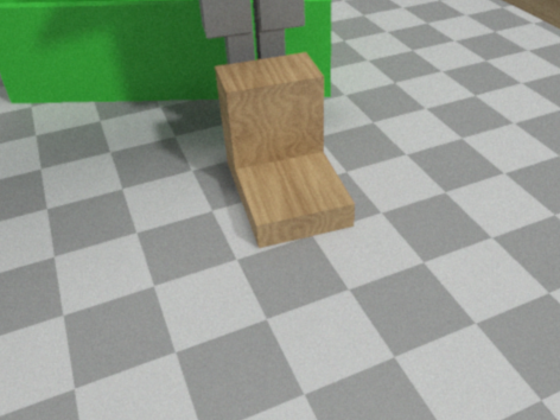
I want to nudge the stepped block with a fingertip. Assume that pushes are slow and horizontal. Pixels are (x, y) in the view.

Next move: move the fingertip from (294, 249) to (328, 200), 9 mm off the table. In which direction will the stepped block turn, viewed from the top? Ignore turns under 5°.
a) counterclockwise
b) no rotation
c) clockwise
a
